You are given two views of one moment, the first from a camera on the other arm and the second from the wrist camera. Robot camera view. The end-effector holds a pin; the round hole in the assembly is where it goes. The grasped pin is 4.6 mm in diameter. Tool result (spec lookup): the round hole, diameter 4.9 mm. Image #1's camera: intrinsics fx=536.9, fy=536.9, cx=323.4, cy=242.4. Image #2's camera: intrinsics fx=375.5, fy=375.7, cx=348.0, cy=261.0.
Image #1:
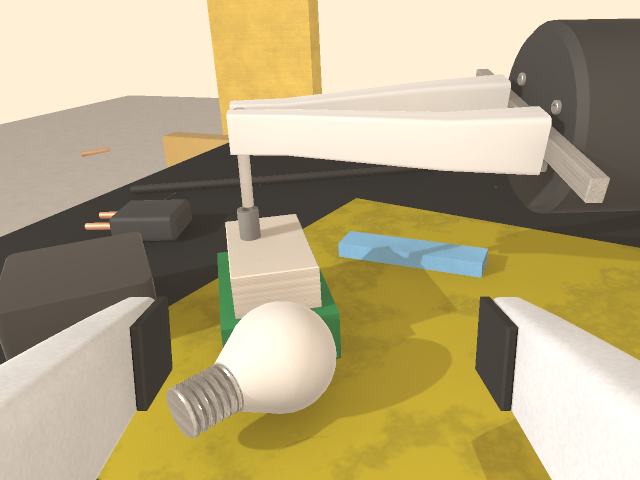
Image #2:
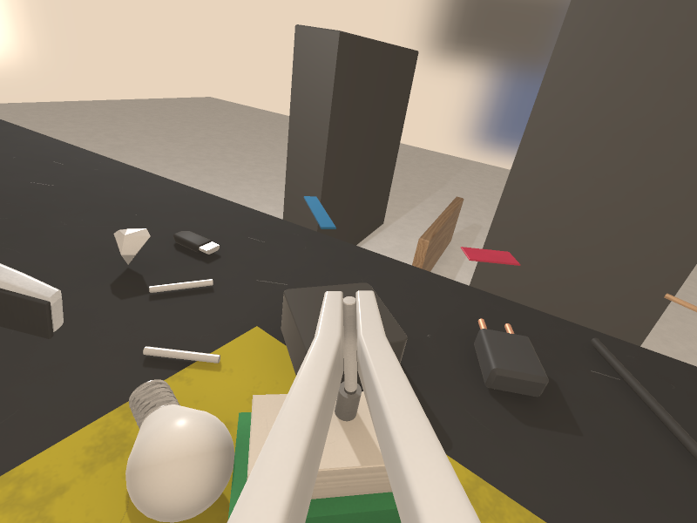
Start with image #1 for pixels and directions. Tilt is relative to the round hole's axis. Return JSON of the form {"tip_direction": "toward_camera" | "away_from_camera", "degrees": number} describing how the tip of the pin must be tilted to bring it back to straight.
{"tip_direction": "toward_camera", "degrees": 9}
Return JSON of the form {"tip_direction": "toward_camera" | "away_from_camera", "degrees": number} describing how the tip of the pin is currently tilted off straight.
{"tip_direction": "away_from_camera", "degrees": 9}
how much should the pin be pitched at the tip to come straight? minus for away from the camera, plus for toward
+9°
